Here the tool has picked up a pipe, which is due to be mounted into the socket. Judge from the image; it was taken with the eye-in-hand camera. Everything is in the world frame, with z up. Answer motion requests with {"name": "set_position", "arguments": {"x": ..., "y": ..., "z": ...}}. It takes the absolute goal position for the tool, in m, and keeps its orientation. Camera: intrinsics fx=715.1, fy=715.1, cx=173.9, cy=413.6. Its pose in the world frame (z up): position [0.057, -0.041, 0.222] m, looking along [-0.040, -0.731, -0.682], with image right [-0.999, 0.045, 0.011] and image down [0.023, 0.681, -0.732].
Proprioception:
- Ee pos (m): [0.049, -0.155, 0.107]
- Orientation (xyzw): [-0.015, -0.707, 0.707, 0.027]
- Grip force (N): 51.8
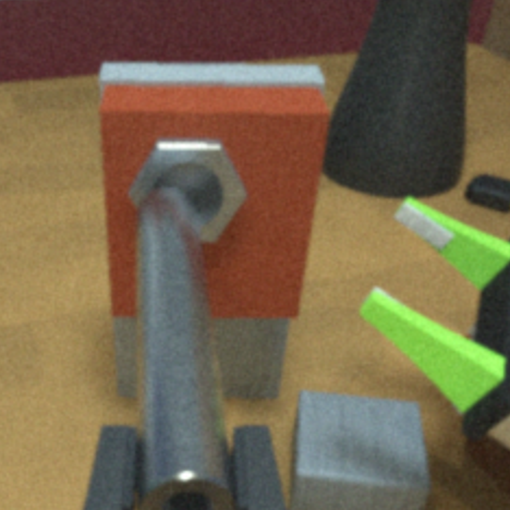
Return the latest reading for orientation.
[-0.015, -0.707, 0.707, 0.027]

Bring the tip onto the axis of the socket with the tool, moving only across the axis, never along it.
{"name": "set_position", "arguments": {"x": 0.042, "y": -0.155, "z": 0.109}}

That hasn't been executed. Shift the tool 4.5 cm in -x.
{"name": "set_position", "arguments": {"x": 0.004, "y": -0.155, "z": 0.107}}
